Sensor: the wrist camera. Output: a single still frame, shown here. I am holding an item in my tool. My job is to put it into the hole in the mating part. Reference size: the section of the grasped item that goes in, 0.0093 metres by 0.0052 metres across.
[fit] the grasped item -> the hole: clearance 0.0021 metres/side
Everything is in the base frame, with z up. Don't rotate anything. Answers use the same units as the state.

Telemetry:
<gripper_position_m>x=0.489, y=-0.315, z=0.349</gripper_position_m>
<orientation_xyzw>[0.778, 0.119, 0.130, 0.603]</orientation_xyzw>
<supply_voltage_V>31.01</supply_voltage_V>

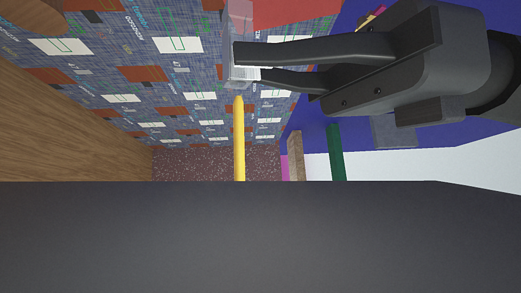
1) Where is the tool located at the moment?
x=0.489, y=-0.315, z=0.349
